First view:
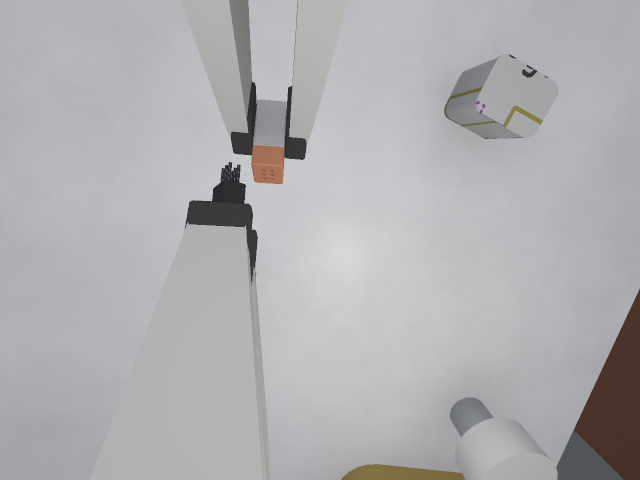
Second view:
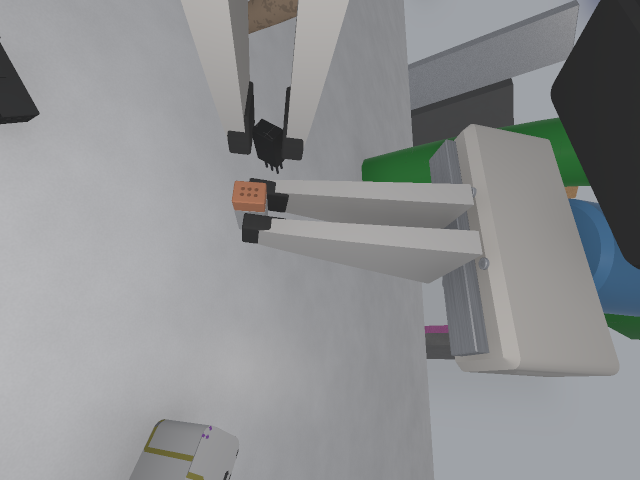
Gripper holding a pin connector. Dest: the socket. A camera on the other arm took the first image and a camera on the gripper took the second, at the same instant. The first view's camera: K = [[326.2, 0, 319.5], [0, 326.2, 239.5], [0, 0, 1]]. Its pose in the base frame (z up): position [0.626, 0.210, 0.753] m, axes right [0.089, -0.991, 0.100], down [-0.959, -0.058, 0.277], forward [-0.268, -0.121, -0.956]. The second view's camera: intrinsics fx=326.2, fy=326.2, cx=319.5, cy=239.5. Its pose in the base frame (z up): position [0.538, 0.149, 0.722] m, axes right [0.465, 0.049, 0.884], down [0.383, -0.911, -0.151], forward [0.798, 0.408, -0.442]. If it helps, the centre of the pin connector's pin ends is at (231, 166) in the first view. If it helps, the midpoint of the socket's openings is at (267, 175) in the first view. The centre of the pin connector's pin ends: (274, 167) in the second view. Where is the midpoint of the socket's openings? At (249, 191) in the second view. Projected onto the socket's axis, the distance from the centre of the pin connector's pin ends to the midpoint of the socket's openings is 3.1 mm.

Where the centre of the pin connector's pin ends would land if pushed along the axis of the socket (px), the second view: (274, 172)
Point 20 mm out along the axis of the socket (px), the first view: (263, 234)
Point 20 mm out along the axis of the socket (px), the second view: (243, 158)
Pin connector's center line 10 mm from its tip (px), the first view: (228, 200)
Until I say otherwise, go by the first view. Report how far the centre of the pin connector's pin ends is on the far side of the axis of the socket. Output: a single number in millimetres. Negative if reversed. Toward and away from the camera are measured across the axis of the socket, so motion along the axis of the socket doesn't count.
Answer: -7.2
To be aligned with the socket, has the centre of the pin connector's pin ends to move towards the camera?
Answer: No
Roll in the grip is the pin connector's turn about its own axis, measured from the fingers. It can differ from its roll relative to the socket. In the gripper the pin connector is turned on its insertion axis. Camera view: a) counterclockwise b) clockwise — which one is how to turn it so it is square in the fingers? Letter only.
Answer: a
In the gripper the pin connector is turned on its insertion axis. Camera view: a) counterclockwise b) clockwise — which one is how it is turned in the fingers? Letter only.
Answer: b
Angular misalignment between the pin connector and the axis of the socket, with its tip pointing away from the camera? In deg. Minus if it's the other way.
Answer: -6
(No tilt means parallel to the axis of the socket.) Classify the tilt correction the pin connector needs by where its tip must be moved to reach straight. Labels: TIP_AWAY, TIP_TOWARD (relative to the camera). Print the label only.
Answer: TIP_AWAY
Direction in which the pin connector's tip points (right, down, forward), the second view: [-0.01, 0.40, 0.92]
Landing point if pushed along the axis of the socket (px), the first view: (232, 157)
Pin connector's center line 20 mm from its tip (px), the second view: (267, 130)
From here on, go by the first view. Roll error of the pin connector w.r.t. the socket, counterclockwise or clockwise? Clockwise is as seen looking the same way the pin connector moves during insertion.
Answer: Clockwise
